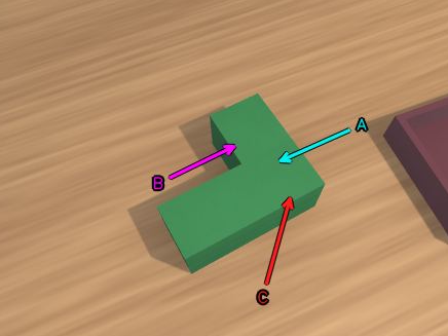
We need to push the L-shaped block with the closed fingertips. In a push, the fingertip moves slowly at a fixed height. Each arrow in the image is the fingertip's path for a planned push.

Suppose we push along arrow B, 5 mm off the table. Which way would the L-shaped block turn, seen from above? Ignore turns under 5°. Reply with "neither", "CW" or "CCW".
CW
